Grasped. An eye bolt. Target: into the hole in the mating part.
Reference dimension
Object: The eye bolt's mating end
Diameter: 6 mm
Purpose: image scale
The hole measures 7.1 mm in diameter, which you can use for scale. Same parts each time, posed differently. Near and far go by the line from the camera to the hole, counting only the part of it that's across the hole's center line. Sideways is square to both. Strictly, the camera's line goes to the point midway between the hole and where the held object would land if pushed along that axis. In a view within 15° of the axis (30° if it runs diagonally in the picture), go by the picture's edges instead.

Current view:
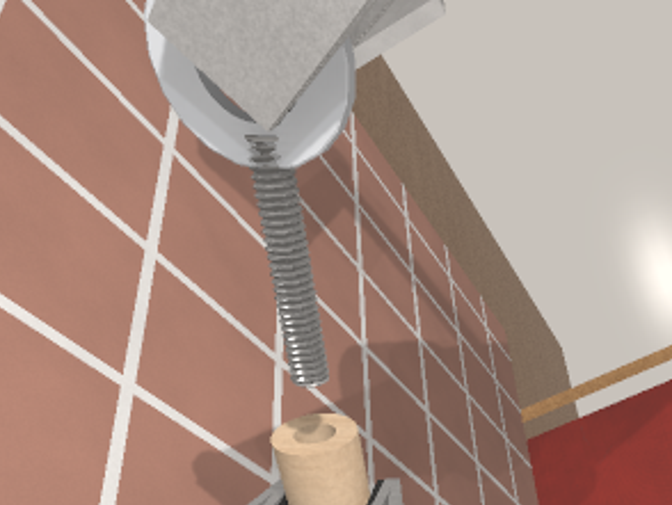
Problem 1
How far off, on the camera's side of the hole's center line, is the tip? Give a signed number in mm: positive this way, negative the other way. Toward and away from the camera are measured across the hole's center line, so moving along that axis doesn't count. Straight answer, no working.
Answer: 4

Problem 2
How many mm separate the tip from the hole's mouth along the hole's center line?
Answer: 11 mm

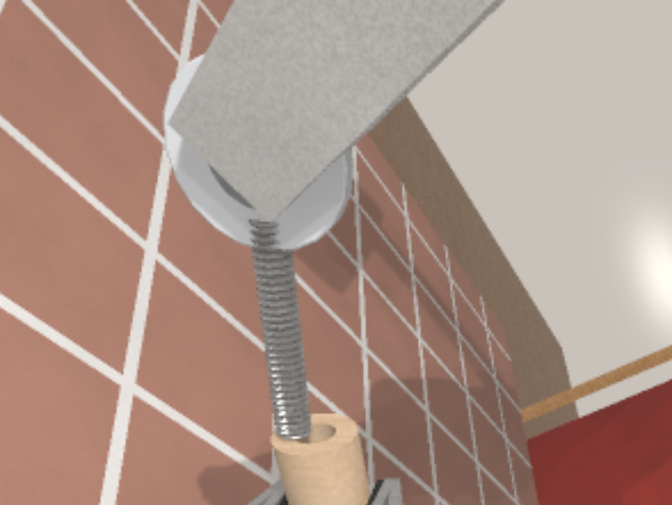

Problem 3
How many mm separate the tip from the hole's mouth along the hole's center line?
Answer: 0 mm

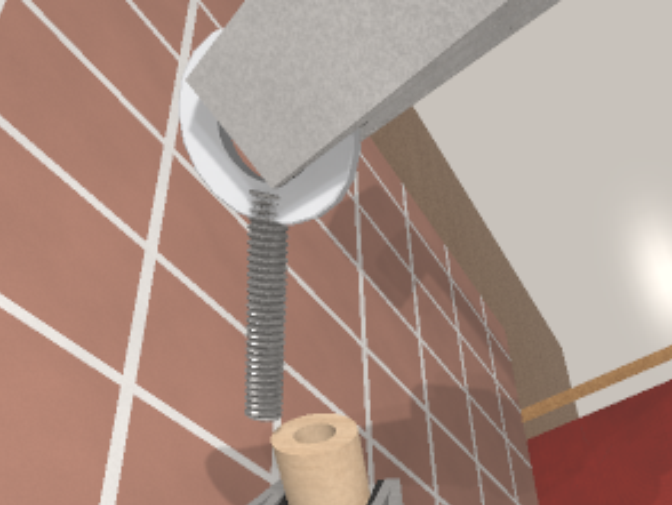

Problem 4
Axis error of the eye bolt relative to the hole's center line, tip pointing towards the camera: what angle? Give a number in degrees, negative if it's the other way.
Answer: 5

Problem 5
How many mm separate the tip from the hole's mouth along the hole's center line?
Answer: 4 mm

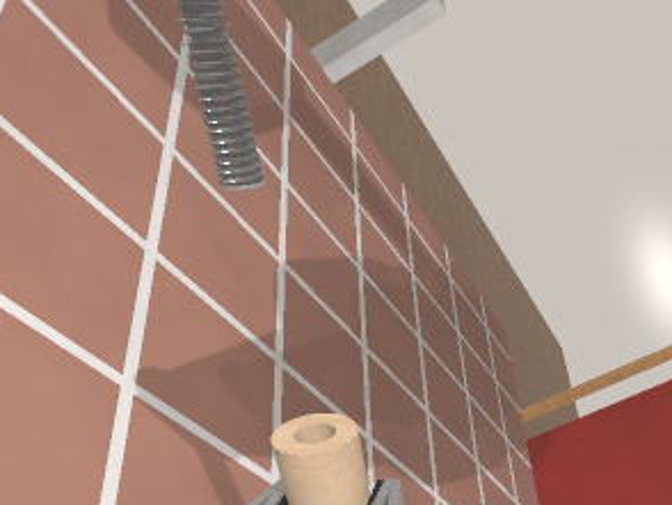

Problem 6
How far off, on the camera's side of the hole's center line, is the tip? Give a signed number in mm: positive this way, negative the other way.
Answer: 4

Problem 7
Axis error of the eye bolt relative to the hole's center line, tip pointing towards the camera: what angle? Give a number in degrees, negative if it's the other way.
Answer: 0

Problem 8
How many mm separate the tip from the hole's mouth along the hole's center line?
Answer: 40 mm

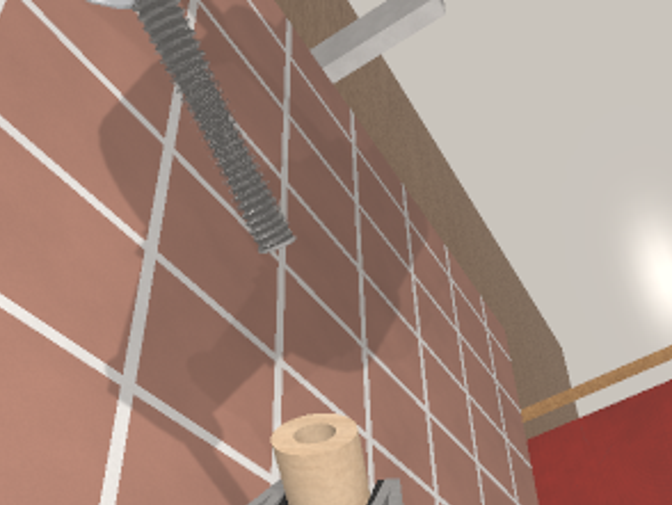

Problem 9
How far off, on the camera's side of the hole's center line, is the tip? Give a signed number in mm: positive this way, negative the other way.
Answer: -2

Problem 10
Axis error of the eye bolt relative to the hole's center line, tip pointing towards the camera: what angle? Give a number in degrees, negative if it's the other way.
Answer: 7

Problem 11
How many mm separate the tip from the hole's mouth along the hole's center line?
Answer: 30 mm

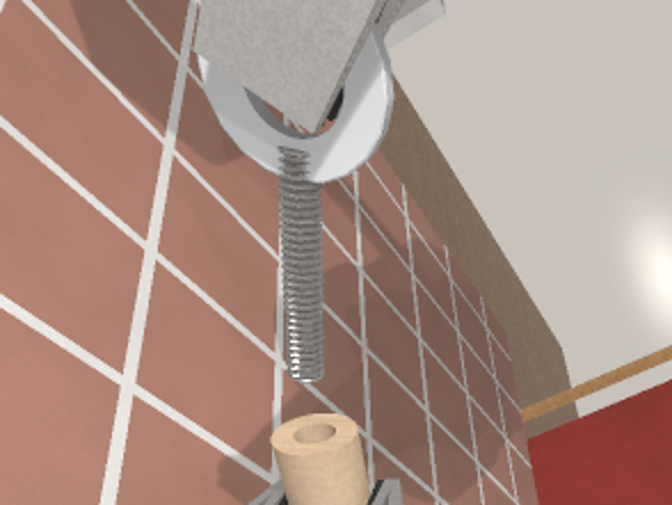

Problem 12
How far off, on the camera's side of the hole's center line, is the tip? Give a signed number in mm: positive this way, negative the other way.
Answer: -2

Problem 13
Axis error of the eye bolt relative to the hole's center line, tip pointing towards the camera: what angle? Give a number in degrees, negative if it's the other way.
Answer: -5

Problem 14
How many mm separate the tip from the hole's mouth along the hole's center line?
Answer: 10 mm

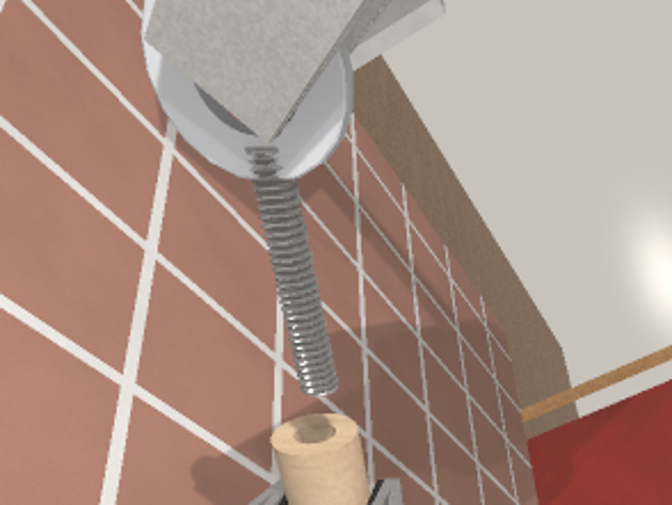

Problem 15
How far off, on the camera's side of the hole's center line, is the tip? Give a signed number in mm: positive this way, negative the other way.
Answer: 5

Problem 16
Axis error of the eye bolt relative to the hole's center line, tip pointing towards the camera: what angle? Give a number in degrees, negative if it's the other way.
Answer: 0

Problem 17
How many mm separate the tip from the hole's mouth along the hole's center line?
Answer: 10 mm
